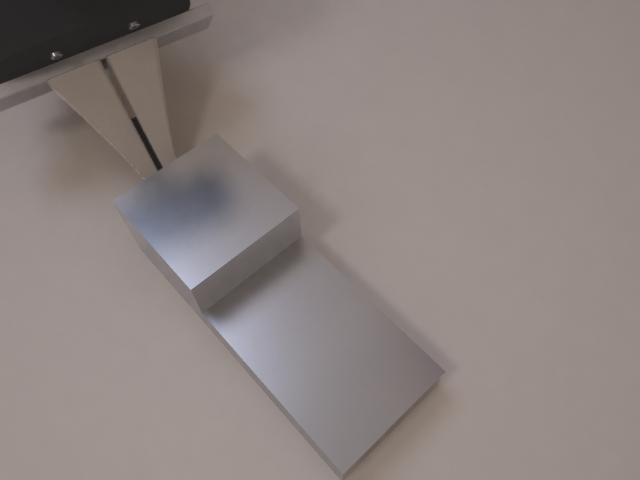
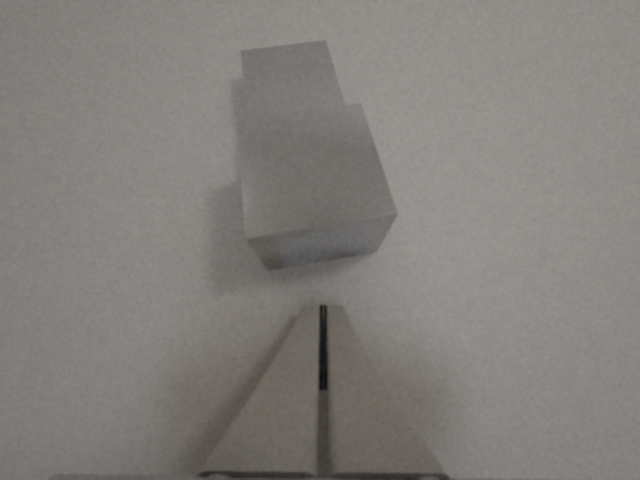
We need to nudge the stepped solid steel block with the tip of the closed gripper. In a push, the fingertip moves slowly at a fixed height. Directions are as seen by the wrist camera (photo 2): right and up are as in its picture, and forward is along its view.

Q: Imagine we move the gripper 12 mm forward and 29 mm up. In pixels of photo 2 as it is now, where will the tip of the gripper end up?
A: [322, 242]

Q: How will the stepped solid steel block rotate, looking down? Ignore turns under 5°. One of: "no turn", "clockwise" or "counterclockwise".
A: no turn
